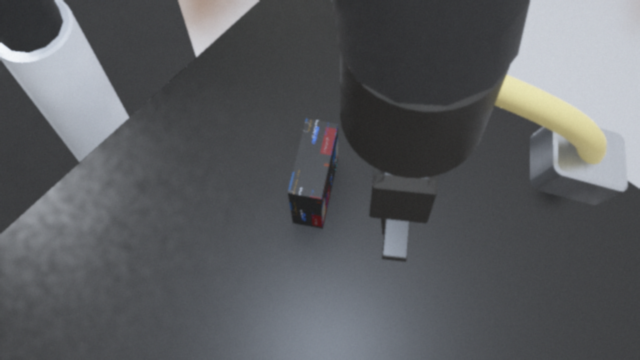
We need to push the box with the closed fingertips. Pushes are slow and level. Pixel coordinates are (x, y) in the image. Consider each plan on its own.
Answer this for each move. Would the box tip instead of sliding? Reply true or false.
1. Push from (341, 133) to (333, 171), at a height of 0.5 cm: false
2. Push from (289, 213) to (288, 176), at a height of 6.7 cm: false
